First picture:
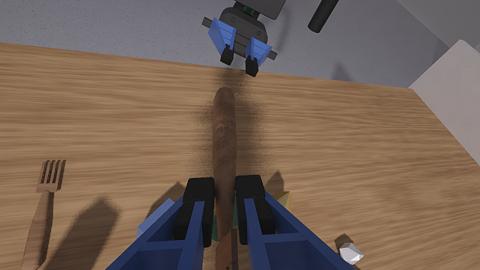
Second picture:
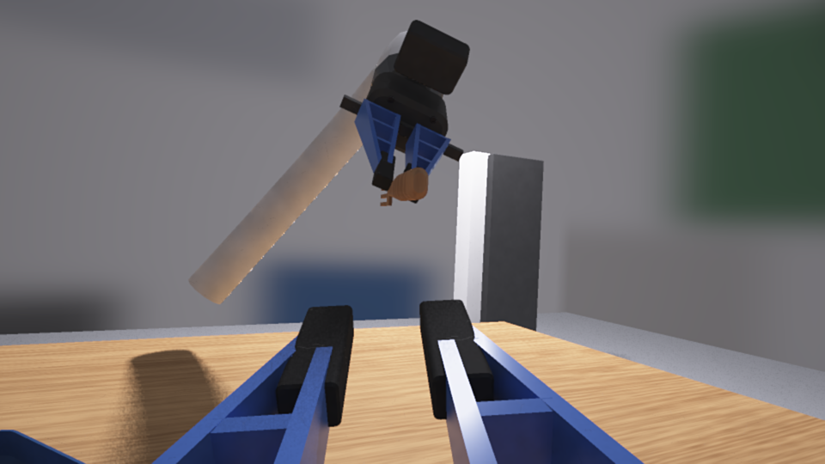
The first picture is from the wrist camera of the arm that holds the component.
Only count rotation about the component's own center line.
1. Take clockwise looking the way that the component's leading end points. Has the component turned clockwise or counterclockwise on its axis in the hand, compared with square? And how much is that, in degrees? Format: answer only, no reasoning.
Clockwise, 19°

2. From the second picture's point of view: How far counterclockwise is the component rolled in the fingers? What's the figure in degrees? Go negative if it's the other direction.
+19
